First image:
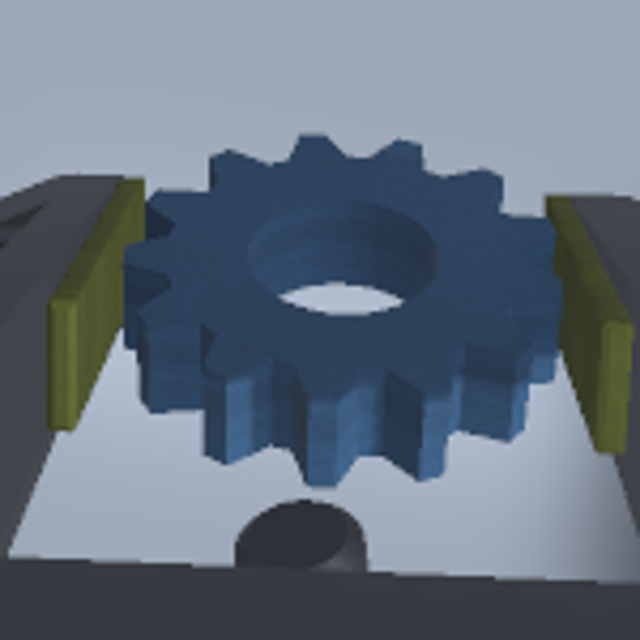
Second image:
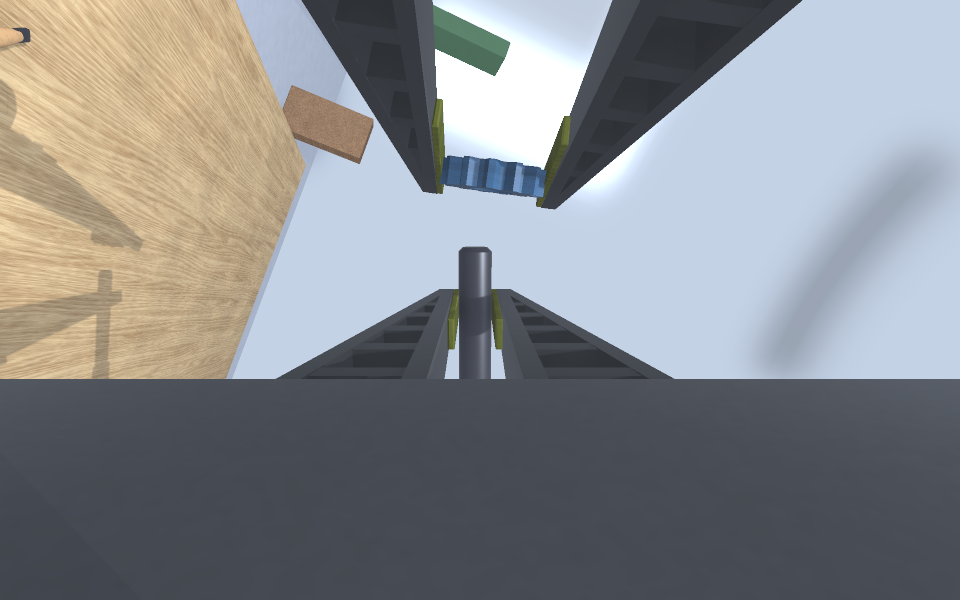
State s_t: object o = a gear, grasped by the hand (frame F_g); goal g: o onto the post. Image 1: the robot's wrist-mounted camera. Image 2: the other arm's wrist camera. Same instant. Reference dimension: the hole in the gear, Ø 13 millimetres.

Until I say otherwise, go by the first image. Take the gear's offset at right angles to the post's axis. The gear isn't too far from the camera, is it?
Yes, it is.
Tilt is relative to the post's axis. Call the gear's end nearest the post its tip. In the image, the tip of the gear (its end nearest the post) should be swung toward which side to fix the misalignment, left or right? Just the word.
right
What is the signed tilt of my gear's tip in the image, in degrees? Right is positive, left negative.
-7°
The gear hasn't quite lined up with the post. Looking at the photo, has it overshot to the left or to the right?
It has overshot to the right.
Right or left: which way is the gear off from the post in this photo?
It's off to the right.
